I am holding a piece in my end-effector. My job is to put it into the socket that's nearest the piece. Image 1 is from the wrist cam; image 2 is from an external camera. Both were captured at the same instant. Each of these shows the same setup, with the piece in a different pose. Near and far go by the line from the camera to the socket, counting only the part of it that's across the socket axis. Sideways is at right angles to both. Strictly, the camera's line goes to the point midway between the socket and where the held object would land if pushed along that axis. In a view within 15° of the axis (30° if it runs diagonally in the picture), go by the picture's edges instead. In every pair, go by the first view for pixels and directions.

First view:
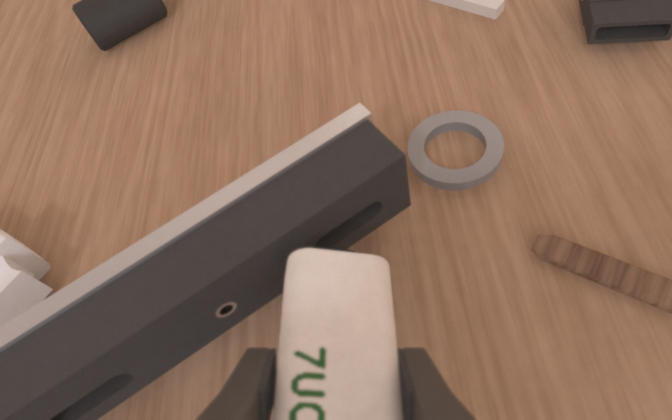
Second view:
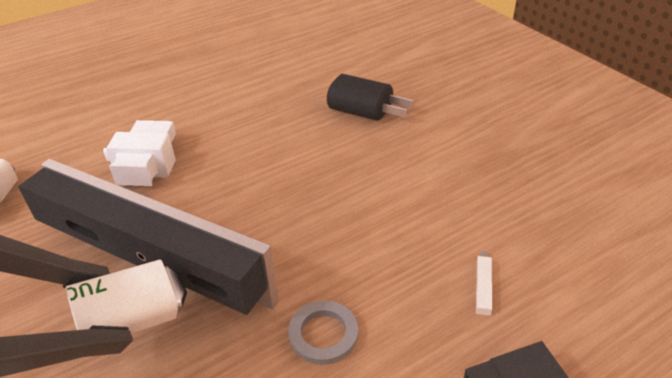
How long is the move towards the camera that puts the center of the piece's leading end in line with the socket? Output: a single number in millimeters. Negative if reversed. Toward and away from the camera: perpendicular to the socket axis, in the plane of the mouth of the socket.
-5.0
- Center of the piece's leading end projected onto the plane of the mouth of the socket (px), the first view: [323, 236]
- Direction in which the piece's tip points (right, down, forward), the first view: [0.00, -0.73, 0.68]

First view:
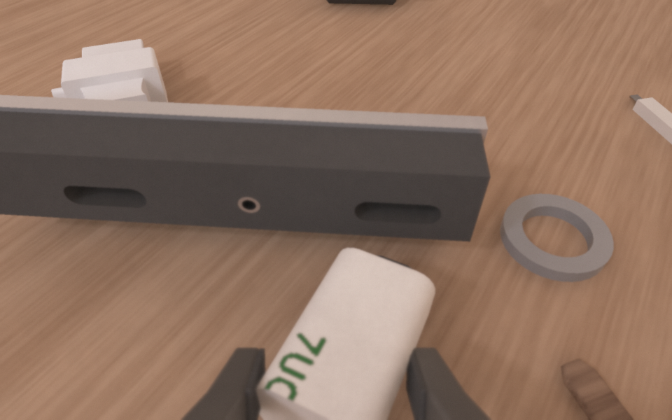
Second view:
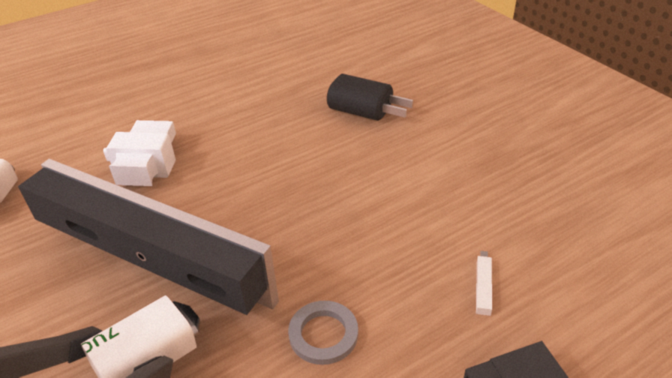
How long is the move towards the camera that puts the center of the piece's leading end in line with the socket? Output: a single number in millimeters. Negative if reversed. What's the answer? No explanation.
8.4
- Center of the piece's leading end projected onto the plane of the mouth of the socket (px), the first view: [393, 232]
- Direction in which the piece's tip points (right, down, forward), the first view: [0.43, -0.63, 0.65]

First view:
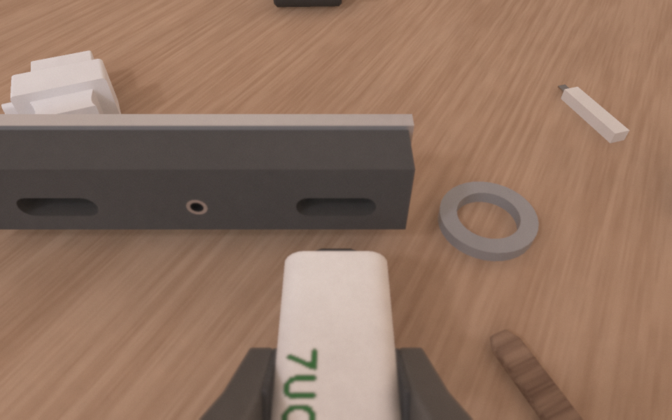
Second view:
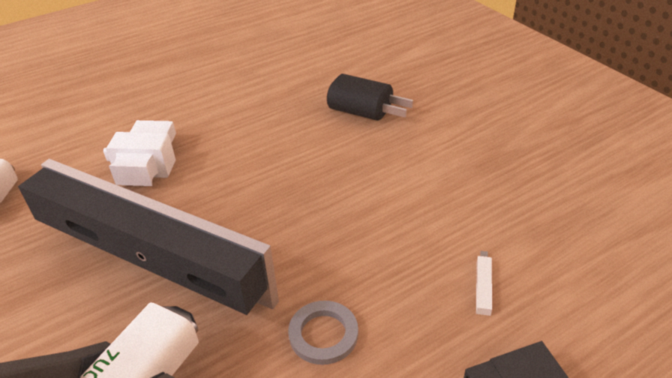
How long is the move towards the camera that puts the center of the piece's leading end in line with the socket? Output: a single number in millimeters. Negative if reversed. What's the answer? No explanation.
0.0
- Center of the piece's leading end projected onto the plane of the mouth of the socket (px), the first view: [336, 207]
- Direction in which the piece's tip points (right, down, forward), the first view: [0.00, -0.73, 0.68]

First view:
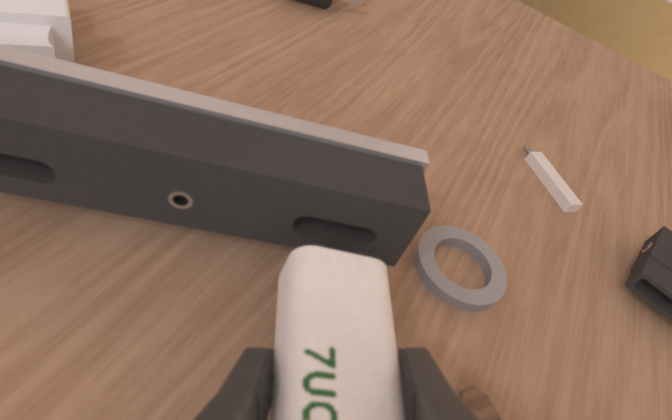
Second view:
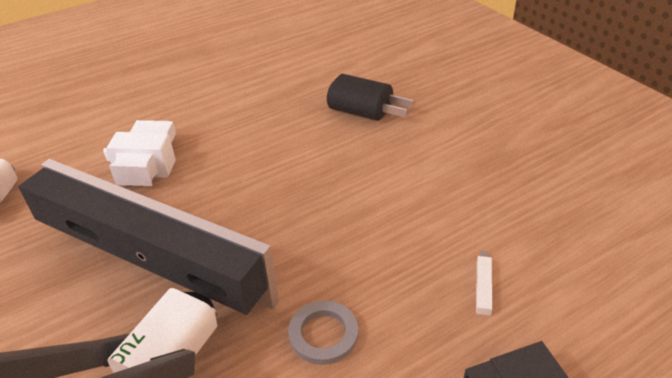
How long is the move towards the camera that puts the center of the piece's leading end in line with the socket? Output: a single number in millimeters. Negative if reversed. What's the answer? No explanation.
3.4
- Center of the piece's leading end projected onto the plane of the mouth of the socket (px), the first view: [331, 239]
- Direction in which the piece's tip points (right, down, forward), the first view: [-0.03, -0.73, 0.68]
